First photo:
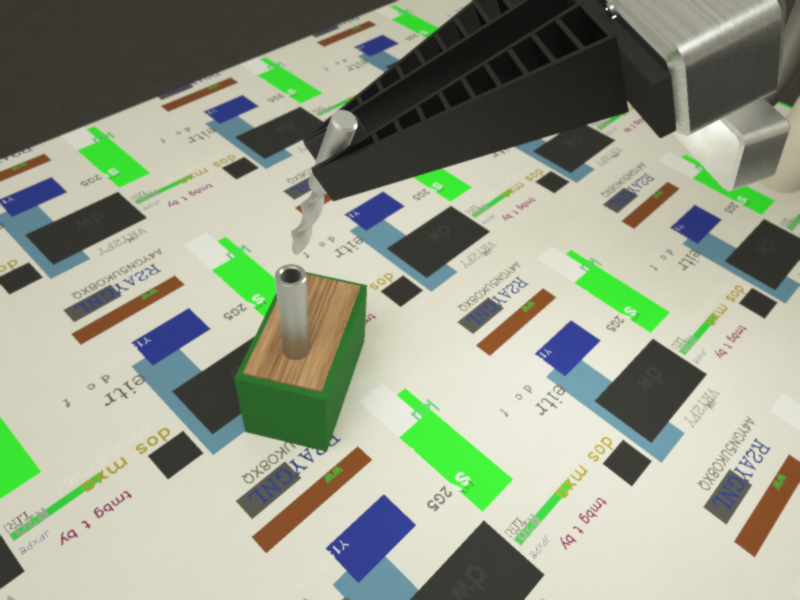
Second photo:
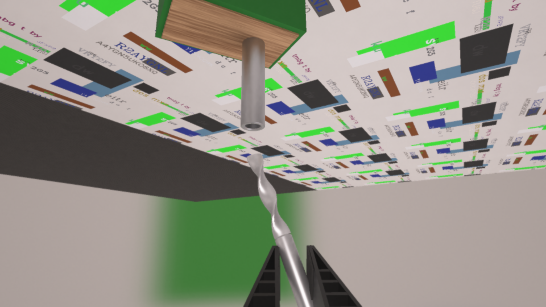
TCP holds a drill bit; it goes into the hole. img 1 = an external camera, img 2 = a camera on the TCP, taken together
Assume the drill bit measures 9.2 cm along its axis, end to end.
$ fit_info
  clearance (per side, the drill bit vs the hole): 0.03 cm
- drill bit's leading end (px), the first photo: [296, 246]
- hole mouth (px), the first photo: [290, 274]
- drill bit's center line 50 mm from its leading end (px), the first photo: [319, 186]
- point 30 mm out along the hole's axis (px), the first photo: [287, 228]
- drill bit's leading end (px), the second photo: [254, 155]
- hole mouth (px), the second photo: [252, 127]
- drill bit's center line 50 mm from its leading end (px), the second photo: [282, 234]
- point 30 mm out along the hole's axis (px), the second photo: [252, 173]
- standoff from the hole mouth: 19.6 mm
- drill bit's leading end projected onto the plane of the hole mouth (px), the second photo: [254, 125]
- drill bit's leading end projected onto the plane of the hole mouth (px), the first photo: [298, 275]
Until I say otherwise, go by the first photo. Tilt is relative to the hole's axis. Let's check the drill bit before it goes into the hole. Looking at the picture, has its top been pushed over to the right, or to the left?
Right
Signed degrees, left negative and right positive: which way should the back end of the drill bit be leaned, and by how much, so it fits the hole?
-12°
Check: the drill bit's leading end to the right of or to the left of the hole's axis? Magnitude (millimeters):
right, 3.6 mm
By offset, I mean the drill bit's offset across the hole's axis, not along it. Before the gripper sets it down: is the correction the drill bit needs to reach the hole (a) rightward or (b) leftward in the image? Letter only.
b
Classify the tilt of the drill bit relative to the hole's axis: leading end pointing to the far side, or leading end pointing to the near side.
far side
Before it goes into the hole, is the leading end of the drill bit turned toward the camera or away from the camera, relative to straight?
away
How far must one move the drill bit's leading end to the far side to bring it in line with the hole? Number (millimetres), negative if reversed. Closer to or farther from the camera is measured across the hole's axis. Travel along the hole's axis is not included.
+0.7
